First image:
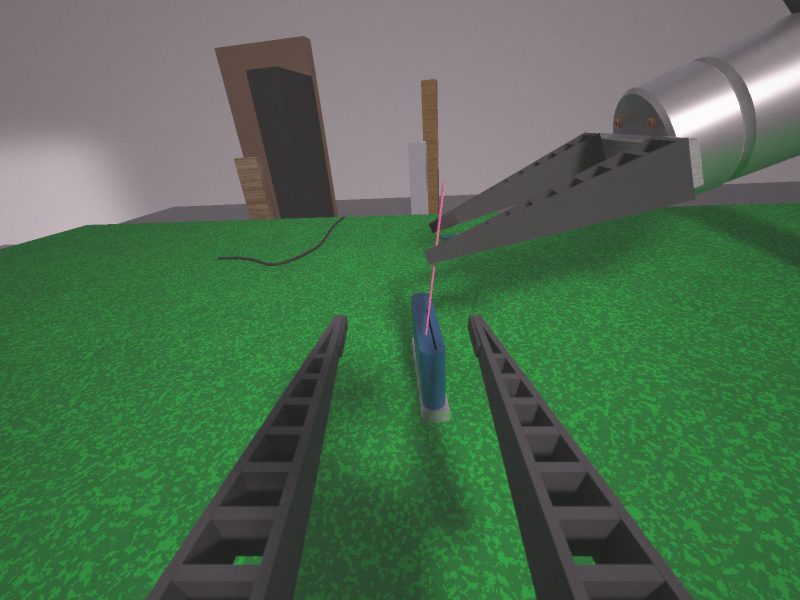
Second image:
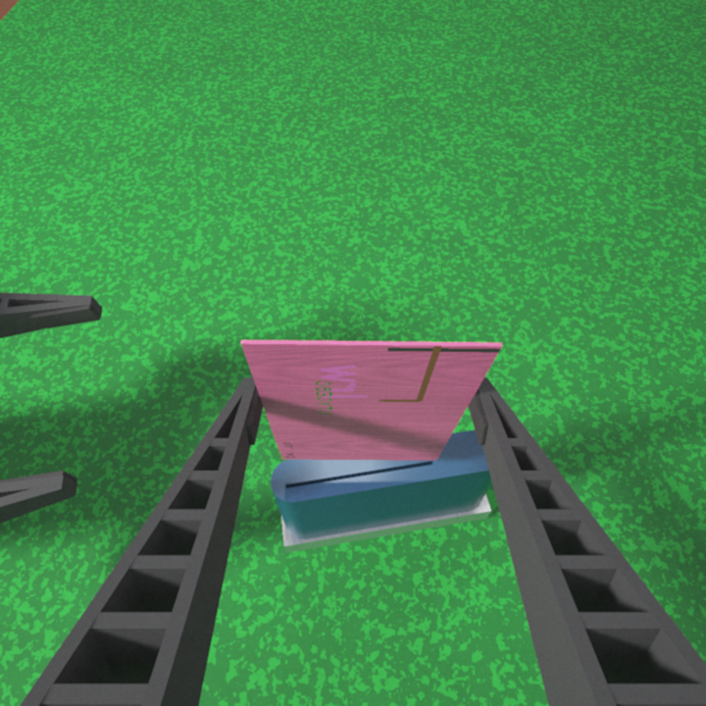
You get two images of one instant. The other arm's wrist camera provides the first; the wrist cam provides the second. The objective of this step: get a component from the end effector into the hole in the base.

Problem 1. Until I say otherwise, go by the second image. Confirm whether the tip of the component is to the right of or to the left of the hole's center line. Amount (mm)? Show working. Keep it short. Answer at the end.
Bottom at (359, 458), hole at (360, 474)
Gap along the axis ≈ 10.6 mm
Pushed straight in, it lands at (359, 470)
Its miss has a component of 1.0 px left
Scale that way ≈ 2.74 px/mm
Offset = 1.0 / 2.74 = 0.4 mm
So: Left, 0.4 mm
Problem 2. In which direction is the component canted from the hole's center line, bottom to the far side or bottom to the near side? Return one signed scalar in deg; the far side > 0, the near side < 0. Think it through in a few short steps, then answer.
Bottom at (359, 458)
50 mm back along its center line: (365, 406)
If it were straight, that would be at (359, 384)
The difference has a component of 21.3 px to the near side
At about 3.21 px/mm, that's 21.3 / 3.21 = 6.6 mm
Its tail end leans asin(6.6 / 50) = 8° that way, so its bottom points to the far side
So: +8
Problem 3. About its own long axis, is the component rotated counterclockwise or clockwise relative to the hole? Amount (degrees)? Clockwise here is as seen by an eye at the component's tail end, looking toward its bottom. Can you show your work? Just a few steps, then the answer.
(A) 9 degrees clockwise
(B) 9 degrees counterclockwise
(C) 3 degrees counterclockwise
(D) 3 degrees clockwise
Across its bottom, its midline runs from (286, 458) to (432, 459)
Matched to the hole, that would run from (286, 470) to (430, 447)
So it's rolled about 9° clockwise
So: A
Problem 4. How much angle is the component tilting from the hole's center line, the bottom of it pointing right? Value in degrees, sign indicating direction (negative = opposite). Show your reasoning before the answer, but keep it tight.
Bottom at (359, 458)
50 mm back along its center line: (365, 406)
If it were straight, that would be at (359, 384)
The difference has a component of 5.6 px right
At about 3.71 px/mm, that's 5.6 / 3.71 = 1.5 mm
Its tail end leans asin(1.5 / 50) = 2° that way, so its bottom points left
So: -2
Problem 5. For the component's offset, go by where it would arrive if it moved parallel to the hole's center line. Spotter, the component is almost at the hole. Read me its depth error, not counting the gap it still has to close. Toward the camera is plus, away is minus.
-1.4 mm
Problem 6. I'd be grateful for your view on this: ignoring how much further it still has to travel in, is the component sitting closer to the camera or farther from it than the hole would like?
farther
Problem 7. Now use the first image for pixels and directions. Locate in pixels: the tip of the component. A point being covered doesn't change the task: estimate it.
(428, 314)
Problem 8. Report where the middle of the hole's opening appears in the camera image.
(430, 326)
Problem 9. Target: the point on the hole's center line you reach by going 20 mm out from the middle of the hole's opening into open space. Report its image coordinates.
(429, 302)
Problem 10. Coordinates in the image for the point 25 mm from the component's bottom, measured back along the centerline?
(432, 281)
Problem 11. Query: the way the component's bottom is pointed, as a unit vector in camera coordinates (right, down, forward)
[-0.06, 0.89, 0.45]
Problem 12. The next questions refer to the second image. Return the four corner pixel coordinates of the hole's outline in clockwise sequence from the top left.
(288, 484), (430, 461), (431, 464), (288, 487)
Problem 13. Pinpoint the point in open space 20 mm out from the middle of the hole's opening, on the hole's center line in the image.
(360, 451)
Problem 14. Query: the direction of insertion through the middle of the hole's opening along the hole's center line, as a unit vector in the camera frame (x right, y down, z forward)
[0.01, 0.57, 0.82]
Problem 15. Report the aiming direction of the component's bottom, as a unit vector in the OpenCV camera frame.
[-0.02, 0.46, 0.89]
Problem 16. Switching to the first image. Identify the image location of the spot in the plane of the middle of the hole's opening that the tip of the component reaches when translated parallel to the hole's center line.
(428, 327)
